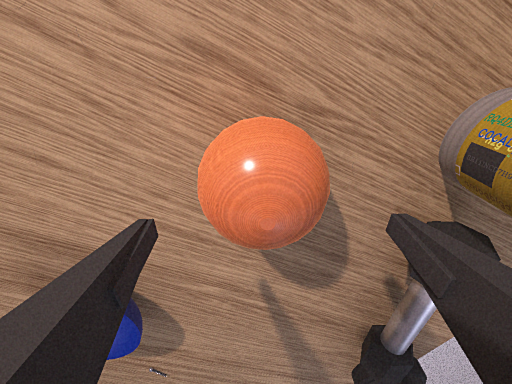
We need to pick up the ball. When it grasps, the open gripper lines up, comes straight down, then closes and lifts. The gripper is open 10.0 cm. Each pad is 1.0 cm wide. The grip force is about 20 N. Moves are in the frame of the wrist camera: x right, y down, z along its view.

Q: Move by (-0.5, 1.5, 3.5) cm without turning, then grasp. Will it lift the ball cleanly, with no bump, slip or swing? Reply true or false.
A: false

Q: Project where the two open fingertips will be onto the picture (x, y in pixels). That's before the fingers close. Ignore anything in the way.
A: (174, 243) and (346, 239)
